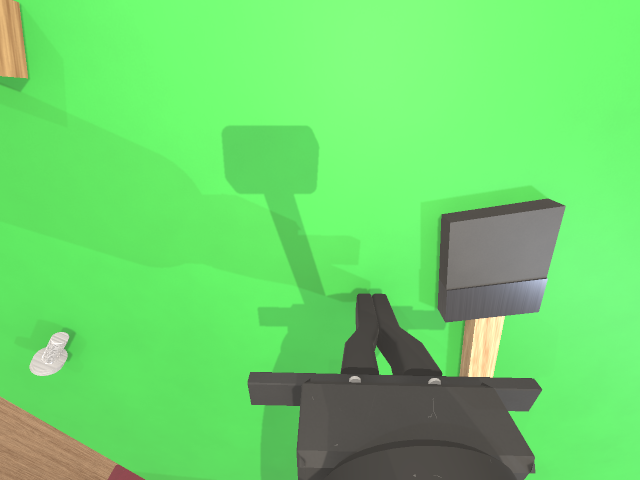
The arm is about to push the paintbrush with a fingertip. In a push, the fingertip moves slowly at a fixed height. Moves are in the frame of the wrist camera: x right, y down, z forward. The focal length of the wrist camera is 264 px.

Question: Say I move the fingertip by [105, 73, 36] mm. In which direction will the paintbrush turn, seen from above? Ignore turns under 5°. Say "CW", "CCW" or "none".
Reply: CCW

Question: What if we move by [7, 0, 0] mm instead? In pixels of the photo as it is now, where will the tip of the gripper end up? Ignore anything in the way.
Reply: [381, 304]
